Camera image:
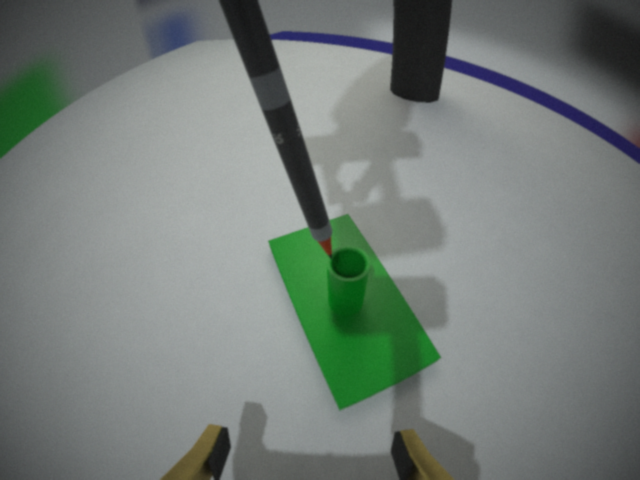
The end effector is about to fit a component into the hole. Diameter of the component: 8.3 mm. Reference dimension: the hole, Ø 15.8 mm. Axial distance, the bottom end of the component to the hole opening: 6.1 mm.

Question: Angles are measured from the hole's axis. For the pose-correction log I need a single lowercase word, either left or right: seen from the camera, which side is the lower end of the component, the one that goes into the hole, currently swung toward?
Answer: right

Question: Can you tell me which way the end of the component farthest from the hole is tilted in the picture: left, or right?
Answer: Left

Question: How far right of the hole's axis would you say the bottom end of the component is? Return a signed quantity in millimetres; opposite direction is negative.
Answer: -8

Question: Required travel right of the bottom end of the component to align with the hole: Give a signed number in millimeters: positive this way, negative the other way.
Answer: 8
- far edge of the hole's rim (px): (348, 248)
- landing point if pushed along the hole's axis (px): (331, 266)
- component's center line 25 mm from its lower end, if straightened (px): (330, 218)
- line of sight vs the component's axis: 36°
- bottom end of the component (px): (331, 258)

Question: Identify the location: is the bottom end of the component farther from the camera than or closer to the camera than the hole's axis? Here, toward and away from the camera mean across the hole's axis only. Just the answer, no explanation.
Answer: closer

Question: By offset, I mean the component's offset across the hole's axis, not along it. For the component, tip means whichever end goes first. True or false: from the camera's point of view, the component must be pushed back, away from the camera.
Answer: True
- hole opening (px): (348, 262)
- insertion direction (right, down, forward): [0.04, 0.63, 0.77]
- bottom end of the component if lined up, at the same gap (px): (349, 254)

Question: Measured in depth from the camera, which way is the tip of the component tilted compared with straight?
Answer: Away from the camera

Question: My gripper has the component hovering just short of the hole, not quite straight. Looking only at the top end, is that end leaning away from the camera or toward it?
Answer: Toward the camera.
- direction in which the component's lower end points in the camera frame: [0.23, 0.60, 0.77]
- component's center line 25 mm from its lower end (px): (317, 220)
